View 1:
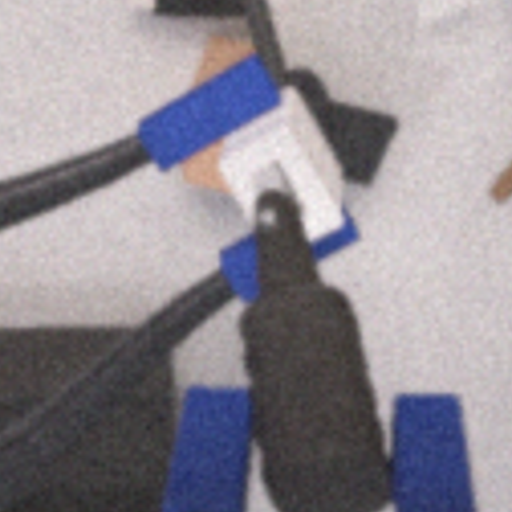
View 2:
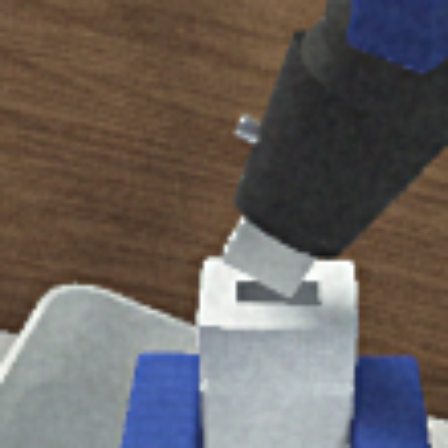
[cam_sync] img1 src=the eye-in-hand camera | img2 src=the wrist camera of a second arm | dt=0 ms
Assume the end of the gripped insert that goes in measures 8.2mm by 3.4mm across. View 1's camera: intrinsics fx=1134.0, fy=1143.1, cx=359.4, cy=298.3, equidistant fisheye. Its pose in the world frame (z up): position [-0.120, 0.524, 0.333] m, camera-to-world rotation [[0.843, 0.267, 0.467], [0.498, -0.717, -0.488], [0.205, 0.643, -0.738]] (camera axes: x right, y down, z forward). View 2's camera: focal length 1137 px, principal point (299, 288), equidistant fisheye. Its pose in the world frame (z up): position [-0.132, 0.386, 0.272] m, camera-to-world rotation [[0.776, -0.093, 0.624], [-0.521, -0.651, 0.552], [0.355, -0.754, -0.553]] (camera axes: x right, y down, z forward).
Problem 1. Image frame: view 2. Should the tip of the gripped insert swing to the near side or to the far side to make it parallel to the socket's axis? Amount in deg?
4 degrees to the near side
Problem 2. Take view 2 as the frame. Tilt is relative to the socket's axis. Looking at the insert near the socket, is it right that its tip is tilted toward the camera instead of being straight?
No
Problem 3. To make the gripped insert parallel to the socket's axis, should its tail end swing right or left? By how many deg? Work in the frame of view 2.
26 degrees left
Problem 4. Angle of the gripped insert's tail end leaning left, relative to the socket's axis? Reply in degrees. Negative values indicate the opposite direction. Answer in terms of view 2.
-26
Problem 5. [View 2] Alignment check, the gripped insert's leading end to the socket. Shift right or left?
Right
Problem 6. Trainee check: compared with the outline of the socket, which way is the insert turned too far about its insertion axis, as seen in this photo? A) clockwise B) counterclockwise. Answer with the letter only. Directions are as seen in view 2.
A
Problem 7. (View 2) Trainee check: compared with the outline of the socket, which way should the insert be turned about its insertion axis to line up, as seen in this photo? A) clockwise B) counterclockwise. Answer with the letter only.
B
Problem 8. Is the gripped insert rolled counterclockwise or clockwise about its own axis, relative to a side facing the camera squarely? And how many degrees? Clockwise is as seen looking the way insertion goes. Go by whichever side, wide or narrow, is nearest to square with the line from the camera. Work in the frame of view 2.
7 degrees counterclockwise
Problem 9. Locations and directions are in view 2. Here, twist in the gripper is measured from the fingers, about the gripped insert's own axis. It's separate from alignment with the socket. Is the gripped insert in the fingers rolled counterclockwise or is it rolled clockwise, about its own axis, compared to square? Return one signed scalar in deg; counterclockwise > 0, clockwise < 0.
+16
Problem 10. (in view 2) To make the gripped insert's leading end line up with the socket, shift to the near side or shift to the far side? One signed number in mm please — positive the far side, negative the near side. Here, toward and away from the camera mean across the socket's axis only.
-0.1
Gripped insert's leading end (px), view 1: (273, 187)
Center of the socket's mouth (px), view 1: (280, 193)
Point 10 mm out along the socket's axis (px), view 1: (277, 218)
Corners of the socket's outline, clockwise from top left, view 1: (252, 173), (277, 160), (308, 213), (284, 225)
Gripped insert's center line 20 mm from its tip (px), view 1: (293, 296)
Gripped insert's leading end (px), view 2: (258, 271)
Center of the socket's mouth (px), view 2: (278, 292)
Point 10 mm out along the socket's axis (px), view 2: (279, 212)
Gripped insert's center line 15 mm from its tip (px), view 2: (326, 163)
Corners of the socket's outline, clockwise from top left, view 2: (237, 280), (320, 281), (320, 304), (235, 303)
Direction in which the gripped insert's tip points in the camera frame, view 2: [-0.45, 0.67, 0.59]
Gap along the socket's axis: 2.7 mm
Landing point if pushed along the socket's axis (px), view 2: (258, 291)
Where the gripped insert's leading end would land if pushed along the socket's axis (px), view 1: (273, 180)
